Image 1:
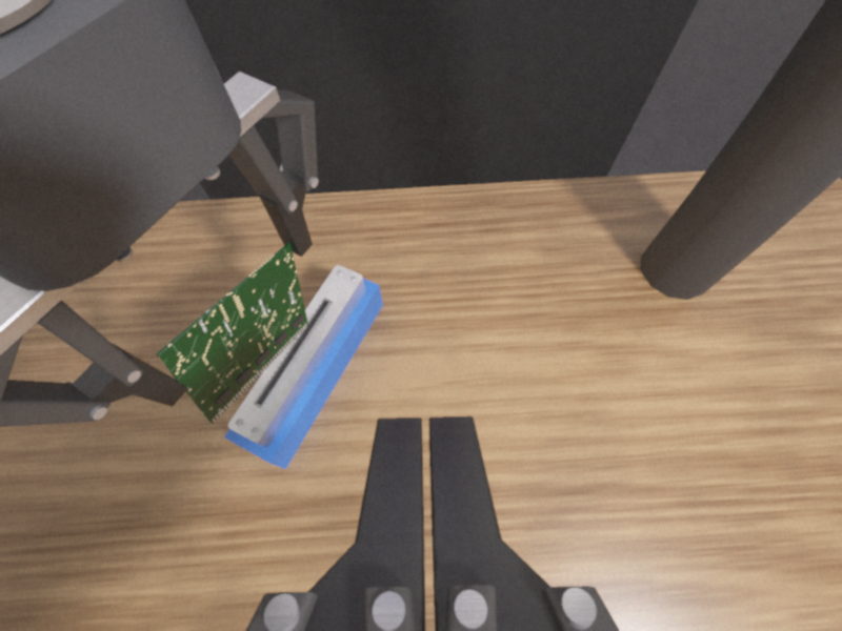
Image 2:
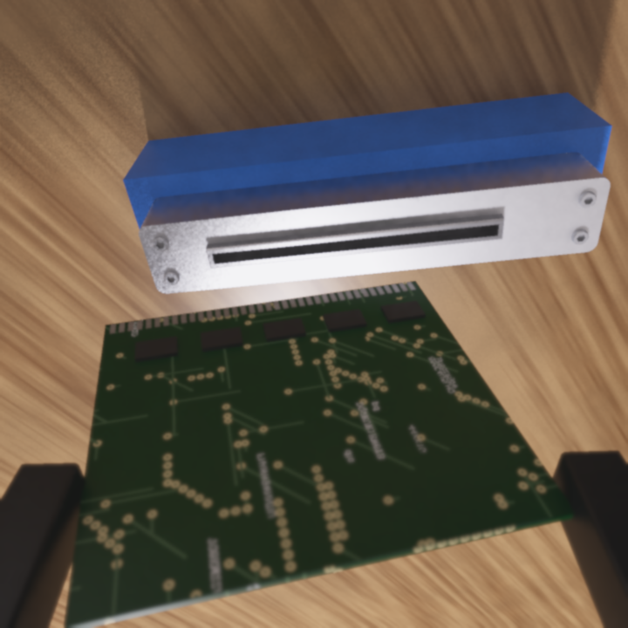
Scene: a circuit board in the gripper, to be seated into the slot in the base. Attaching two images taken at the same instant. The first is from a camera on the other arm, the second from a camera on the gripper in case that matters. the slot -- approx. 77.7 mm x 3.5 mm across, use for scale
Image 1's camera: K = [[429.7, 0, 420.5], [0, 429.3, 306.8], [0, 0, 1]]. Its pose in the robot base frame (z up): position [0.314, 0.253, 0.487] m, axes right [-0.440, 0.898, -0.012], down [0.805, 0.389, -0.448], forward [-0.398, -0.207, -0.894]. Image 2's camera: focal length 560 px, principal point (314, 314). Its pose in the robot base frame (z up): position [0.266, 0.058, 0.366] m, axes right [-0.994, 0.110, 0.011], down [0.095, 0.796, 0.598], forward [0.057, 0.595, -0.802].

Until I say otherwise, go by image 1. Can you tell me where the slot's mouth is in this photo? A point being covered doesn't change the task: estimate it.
(294, 349)
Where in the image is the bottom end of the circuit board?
(263, 369)
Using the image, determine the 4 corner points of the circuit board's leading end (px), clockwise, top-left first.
(304, 325), (306, 326), (214, 422), (212, 420)
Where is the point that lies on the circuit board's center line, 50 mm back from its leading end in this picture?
(241, 318)
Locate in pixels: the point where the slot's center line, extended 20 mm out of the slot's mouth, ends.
(285, 337)
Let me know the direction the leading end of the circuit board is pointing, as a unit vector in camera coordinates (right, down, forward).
[-0.08, 0.60, 0.79]
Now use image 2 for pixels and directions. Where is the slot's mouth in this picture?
(353, 244)
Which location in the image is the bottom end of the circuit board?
(267, 304)
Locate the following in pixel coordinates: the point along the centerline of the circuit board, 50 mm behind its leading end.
(311, 464)
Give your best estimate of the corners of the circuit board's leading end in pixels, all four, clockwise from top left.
(112, 323), (409, 281), (408, 286), (114, 328)
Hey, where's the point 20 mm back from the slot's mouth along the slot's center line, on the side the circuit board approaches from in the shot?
(359, 285)
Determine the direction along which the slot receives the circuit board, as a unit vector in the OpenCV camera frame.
[-0.01, -0.60, 0.80]
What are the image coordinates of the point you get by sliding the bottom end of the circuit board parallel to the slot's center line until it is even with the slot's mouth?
(272, 257)
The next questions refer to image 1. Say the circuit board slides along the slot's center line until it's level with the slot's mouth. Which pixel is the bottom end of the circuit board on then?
(275, 381)
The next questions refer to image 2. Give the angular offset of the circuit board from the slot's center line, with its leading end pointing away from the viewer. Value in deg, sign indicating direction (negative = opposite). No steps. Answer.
1
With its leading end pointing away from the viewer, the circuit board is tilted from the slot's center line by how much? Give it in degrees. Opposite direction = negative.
1
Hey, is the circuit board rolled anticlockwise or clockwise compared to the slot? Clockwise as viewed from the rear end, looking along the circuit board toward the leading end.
Clockwise
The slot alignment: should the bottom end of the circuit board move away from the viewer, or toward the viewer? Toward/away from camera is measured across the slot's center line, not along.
Toward
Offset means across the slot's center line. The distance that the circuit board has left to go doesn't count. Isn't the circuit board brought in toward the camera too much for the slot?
No
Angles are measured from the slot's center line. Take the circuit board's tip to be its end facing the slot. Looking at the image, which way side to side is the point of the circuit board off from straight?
Left
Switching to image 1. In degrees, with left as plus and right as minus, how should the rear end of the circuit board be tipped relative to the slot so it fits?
+5°
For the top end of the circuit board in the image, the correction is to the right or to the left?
left
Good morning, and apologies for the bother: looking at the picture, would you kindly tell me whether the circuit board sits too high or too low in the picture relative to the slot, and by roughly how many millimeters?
Too low, by 21 mm
